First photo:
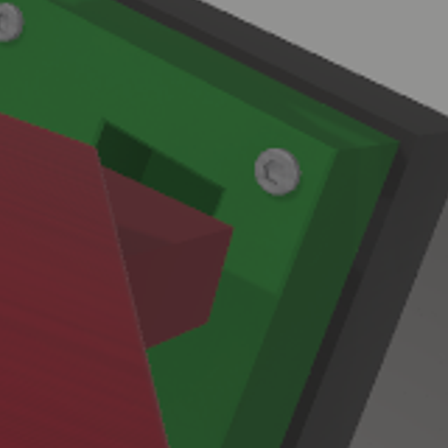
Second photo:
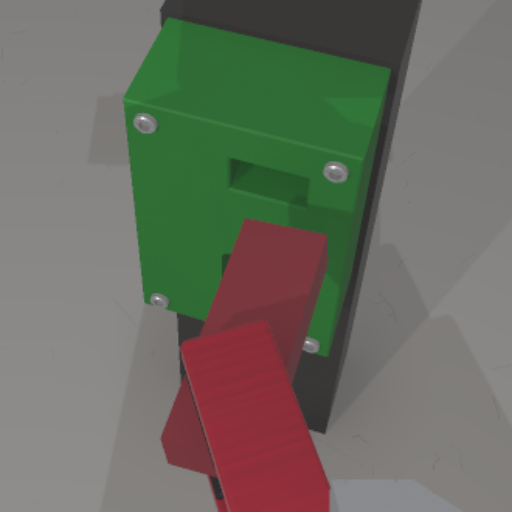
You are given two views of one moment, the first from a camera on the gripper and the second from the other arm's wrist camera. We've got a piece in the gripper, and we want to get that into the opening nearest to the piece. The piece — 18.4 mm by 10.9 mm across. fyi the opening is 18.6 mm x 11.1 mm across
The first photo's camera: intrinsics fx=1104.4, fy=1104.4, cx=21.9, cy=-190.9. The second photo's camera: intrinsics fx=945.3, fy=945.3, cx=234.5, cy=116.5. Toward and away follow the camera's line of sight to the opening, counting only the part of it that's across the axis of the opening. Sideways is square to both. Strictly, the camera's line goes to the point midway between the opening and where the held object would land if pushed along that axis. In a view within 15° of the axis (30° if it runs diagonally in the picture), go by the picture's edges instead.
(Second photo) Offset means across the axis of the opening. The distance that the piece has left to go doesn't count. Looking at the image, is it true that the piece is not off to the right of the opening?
No
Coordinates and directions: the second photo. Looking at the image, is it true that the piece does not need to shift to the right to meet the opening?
Yes
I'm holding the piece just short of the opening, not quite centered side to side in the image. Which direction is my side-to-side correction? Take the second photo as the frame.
Leftward.
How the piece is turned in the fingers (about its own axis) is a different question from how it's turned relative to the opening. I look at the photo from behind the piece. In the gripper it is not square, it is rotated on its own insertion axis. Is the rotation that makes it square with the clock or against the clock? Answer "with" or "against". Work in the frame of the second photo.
with
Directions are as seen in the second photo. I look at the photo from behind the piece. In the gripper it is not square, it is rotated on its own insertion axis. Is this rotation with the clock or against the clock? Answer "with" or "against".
against
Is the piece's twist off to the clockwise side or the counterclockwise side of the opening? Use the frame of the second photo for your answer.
counterclockwise
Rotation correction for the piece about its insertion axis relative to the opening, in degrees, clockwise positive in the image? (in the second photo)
+6
